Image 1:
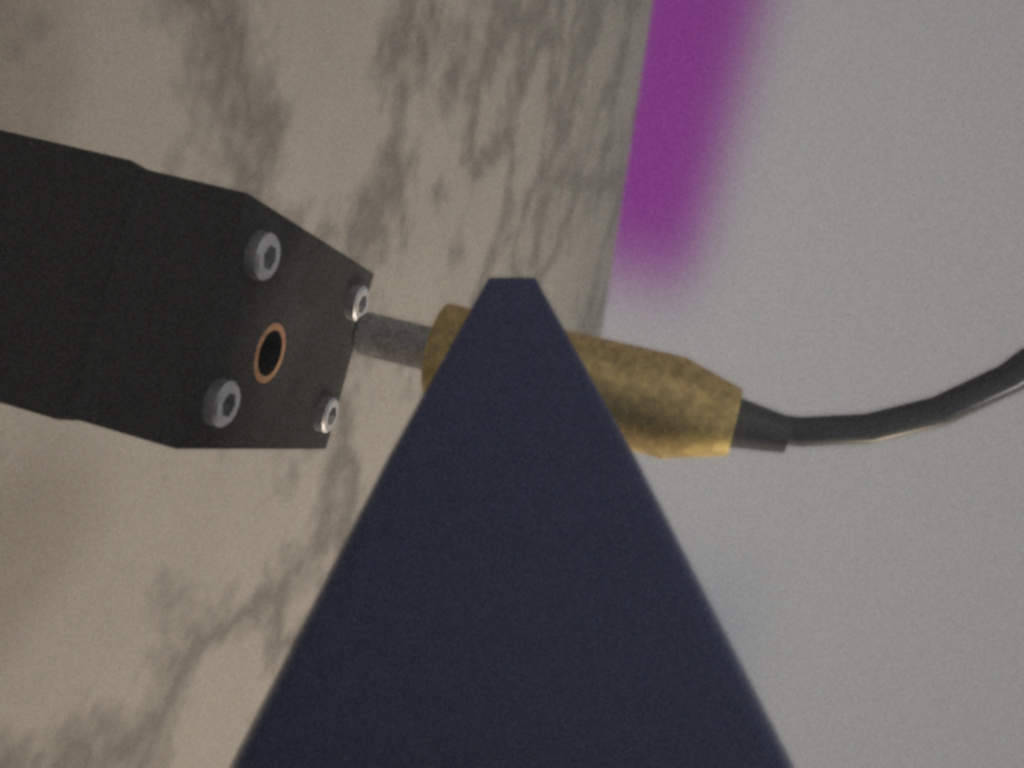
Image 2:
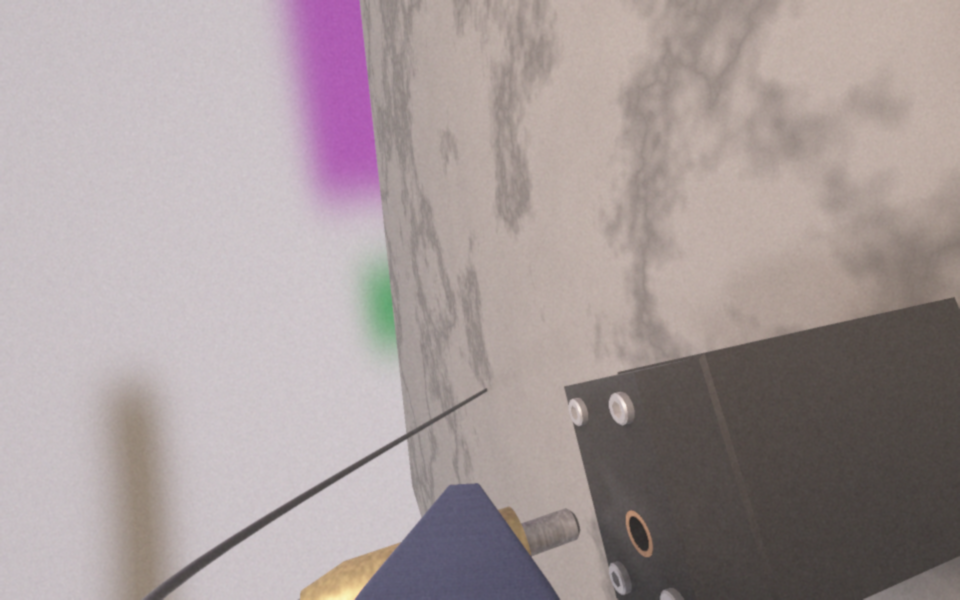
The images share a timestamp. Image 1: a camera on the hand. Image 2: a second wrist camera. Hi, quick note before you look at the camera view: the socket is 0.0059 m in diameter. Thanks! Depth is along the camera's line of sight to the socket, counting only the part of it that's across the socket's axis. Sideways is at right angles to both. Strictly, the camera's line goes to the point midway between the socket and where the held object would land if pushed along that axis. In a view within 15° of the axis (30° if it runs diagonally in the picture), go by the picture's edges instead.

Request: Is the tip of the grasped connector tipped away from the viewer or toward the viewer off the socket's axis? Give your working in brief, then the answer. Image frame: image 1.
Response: If it were straight, the grasped connector would be seen about 69° from end-on
It's seen about 67° from end-on
Its tail end leans 69 - 67 = 2° toward the viewer, so its tip points away from the viewer
=> away
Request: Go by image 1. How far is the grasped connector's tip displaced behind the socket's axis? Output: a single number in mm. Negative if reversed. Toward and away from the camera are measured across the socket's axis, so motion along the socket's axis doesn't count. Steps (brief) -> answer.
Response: Image 1: tip at [358, 331], socket at [270, 353]
Image 2: tip at [574, 522], socket at [638, 533]
Let g be the gap along the axis, d the offset away from image 1's camera, and s the offset downward in image 1
s ≈ -5.3 mm
In image 1 it looks 9.5 mm out along the axis: 0.9 g + 0.43 d + 0.01 s = 9.5
In image 2 it looks -4.9 mm across the axis (down is positive): -0.96 d + 0.3 s = -4.9
Solving: g = 9.0 mm, d = 3.4 mm
=> 3.4
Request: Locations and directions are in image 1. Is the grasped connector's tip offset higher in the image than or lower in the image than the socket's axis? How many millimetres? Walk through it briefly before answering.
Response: Tip at [358, 331], socket at [270, 353]
Gap along the axis ≈ 9.0 mm
Pushed straight in, it lands at [292, 315]
Its miss has a component of 42.8 px toward the top of the picture
Scale that way ≈ 8.01 px/mm
Offset = 42.8 / 8.01 = 5.3 mm
=> higher, 5.3 mm
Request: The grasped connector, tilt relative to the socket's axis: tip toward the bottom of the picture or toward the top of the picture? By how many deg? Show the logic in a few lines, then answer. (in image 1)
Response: Tip at [358, 331]
30 mm back along its center line: [590, 387]
If it were straight, that would be at [590, 392]
The difference has a component of 3.8 px toward the top of the picture
At about 8.43 px/mm, that's 3.8 / 8.43 = 0.5 mm
Its tail end leans asin(0.5 / 30) = 1° that way, so its tip points toward the bottom of the picture
=> down, 1°
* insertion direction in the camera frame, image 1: [-0.95, -0.25, 0.17]
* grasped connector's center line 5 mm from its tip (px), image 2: [549, 531]
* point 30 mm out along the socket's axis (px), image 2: [475, 588]
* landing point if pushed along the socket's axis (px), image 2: [617, 508]
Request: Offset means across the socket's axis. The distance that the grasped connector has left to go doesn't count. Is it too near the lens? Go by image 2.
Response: No
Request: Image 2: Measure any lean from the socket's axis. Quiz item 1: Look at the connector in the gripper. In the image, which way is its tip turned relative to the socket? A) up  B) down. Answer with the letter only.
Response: A
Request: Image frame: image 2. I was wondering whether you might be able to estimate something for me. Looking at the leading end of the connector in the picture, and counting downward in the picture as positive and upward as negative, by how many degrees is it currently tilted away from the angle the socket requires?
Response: -2°
